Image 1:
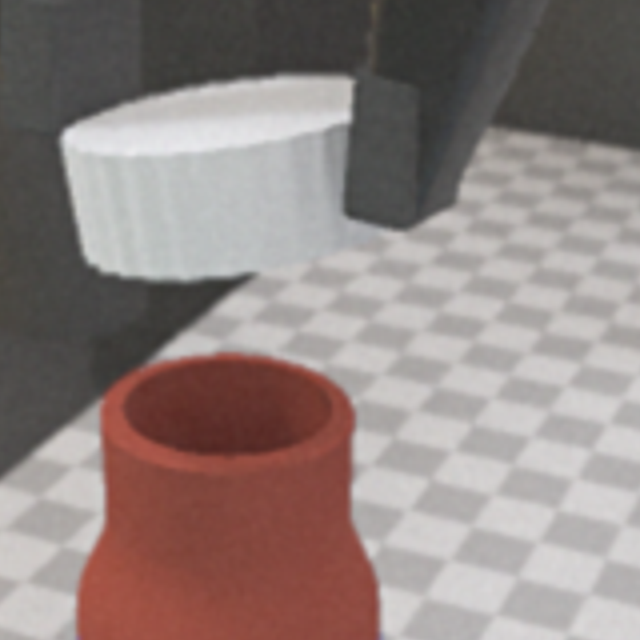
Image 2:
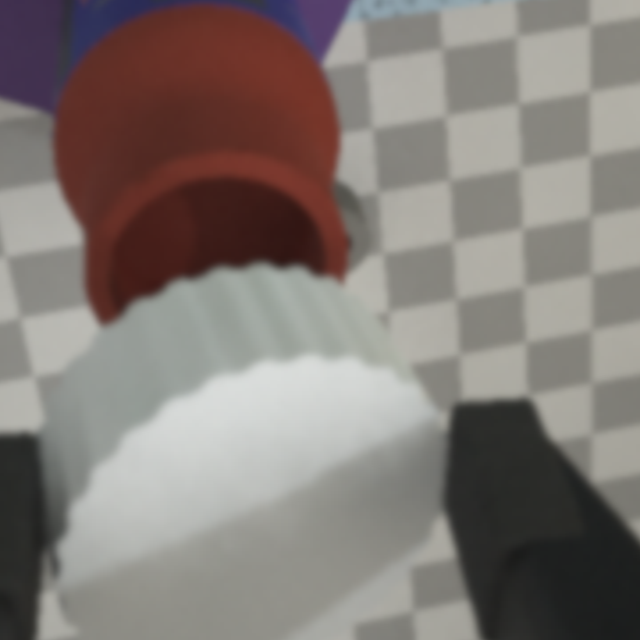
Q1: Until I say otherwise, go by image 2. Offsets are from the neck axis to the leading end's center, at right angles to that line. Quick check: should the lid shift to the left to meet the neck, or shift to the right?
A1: It should shift to the right.
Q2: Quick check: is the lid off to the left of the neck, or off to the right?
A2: It's off to the left.
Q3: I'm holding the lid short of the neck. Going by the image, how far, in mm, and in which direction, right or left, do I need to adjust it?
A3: 2.0 mm, right
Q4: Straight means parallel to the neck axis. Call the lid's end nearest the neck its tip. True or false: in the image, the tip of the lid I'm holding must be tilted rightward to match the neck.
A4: True
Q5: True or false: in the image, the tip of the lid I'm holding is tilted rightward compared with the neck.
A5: False
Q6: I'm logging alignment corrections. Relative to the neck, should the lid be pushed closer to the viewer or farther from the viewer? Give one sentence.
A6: It should be pushed closer to the viewer.
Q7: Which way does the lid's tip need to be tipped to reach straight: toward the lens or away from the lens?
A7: Away from the lens, by 2°.
